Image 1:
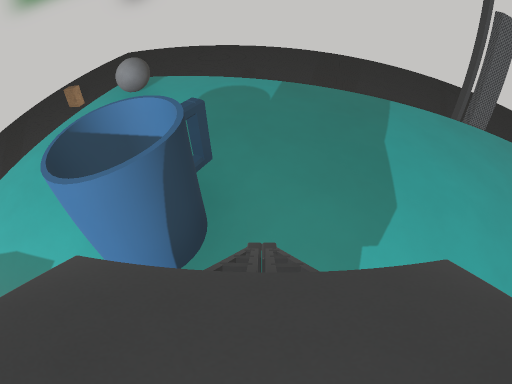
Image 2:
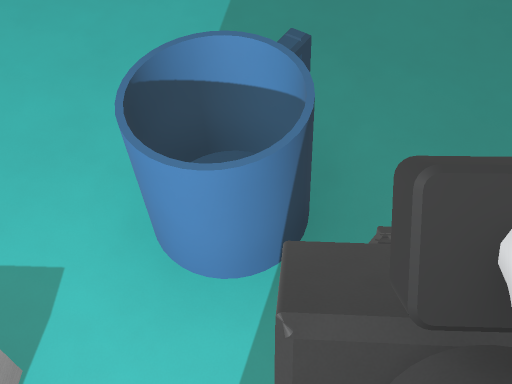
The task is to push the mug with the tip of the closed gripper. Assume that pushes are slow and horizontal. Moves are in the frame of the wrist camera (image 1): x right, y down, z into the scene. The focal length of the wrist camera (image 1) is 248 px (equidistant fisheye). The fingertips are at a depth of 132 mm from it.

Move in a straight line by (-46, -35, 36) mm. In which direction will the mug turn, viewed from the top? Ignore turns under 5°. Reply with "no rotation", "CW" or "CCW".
CCW

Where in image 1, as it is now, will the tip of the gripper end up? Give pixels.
(193, 193)
